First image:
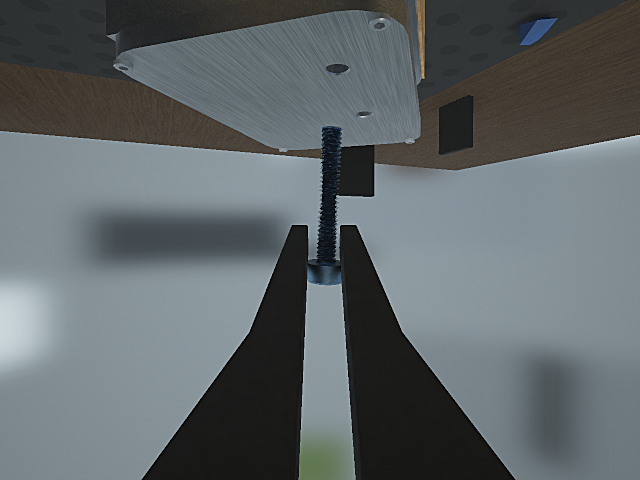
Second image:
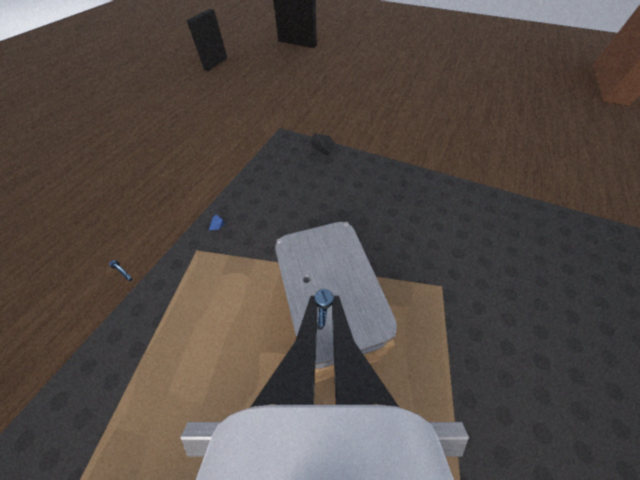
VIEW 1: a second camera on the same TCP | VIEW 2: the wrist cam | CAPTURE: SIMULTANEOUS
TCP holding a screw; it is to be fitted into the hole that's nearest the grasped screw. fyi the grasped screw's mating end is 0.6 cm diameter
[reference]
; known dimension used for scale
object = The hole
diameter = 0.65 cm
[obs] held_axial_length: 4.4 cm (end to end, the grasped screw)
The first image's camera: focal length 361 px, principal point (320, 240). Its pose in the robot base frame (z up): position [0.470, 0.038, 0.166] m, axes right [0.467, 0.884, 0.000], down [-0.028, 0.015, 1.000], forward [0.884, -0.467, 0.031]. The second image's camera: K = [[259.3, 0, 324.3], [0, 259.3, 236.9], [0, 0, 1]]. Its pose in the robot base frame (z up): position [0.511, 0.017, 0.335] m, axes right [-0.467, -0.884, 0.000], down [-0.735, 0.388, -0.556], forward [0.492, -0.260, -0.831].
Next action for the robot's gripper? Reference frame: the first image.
Tilt the screw's back end 3° right and 5° towards the camera, pivoting on its tip. Move the screw 1.4 mm right and 3.1 mm away from the camera. Then slide it straight in.
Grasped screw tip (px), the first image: (332, 127)
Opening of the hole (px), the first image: (337, 69)
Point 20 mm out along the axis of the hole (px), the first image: (337, 140)
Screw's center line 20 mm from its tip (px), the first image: (328, 200)
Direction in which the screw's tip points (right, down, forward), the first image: [0.04, -0.99, -0.13]
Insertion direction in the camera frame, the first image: [0.00, -1.00, -0.03]
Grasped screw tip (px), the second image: (321, 323)
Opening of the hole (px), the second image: (320, 325)
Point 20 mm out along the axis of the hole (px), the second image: (319, 317)
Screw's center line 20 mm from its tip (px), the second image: (322, 312)
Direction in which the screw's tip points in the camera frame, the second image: [-0.04, 0.63, 0.77]
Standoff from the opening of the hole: 17.3 mm
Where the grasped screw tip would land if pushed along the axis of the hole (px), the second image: (322, 329)
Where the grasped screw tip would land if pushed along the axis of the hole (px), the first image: (332, 64)
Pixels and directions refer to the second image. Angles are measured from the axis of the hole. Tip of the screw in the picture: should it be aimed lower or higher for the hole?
higher
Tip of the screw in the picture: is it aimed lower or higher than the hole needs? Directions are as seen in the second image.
lower
